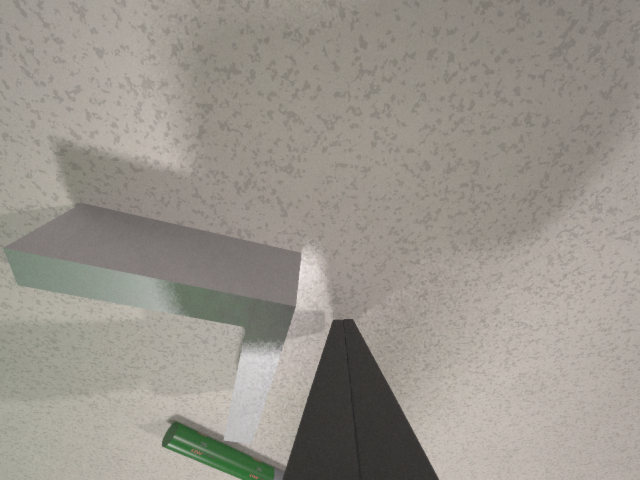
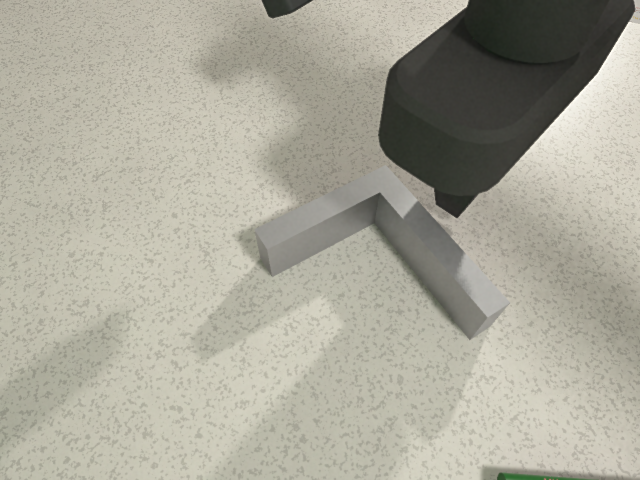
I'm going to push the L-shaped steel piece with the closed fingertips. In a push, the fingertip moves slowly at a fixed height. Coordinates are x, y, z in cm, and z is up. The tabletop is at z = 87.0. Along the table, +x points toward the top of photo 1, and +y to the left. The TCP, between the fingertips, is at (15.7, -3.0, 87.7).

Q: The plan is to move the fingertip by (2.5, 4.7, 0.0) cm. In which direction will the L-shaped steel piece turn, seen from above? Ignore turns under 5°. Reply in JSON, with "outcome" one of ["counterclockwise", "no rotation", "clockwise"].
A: {"outcome": "counterclockwise"}
